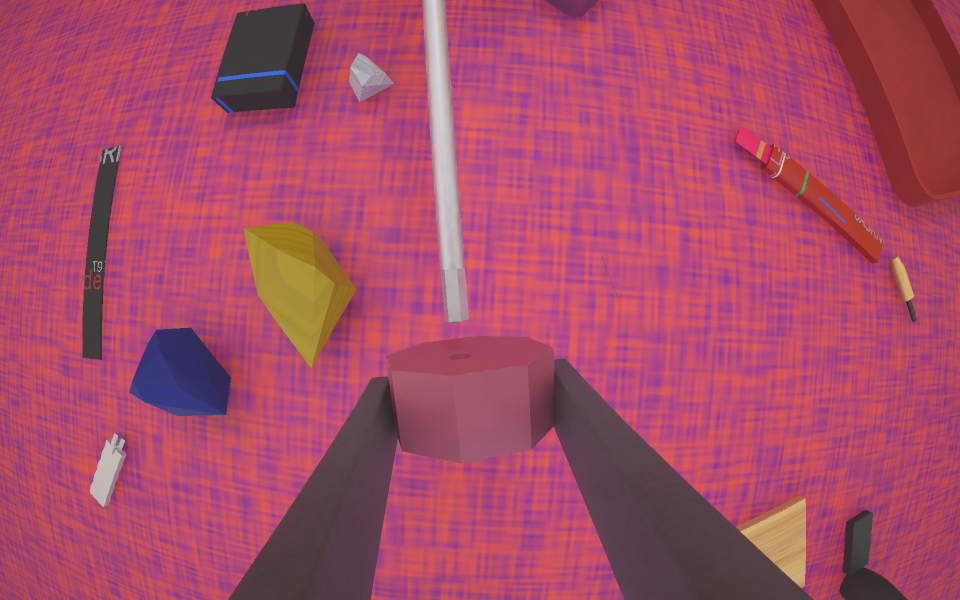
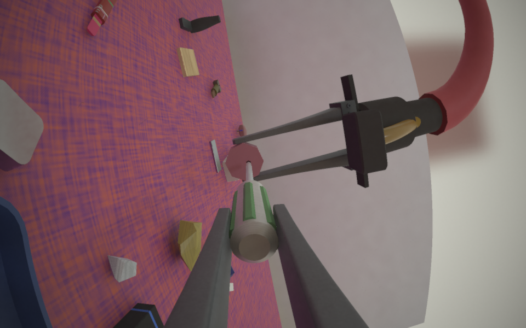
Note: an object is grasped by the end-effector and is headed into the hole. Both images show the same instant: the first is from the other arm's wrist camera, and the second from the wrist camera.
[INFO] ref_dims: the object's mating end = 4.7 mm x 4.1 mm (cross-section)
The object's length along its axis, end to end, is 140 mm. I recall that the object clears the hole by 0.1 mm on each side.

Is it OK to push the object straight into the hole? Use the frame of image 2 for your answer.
Yes. It's lined up and straight, so slide it straight in.
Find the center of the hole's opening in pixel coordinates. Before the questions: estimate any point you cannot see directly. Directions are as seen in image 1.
(460, 356)
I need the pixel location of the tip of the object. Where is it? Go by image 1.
(456, 321)
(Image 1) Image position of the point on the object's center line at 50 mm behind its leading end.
(437, 66)
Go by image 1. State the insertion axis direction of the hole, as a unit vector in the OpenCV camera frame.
[0.08, 0.99, 0.10]
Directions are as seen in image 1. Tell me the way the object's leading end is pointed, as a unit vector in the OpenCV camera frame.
[0.08, 0.99, 0.10]
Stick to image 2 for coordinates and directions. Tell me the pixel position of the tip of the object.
(248, 164)
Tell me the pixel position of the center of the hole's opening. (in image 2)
(248, 163)
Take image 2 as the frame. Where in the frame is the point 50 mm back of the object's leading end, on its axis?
(249, 178)
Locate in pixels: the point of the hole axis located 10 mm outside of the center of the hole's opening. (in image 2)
(248, 165)
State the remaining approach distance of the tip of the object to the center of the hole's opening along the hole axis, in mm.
6.9 mm
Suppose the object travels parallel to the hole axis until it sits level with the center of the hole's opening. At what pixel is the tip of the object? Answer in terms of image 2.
(248, 163)
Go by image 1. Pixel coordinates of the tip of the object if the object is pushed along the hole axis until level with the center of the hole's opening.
(460, 356)
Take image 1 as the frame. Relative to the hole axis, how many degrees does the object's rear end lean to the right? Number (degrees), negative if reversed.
0
